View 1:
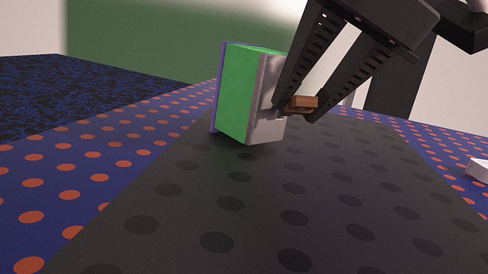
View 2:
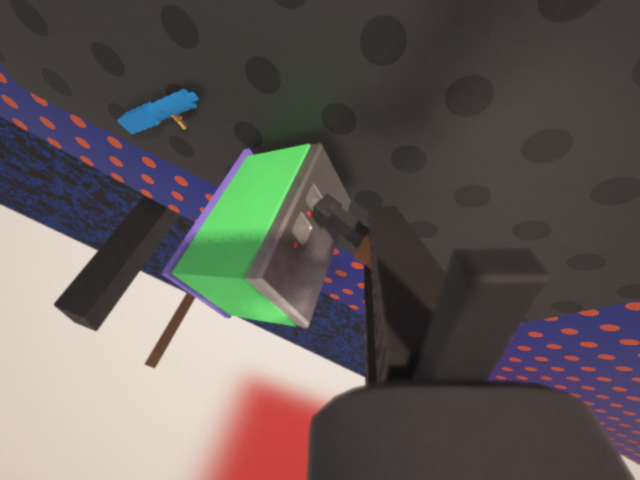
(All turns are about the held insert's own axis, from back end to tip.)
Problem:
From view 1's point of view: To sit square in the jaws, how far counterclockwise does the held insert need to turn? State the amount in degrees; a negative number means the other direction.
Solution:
-14
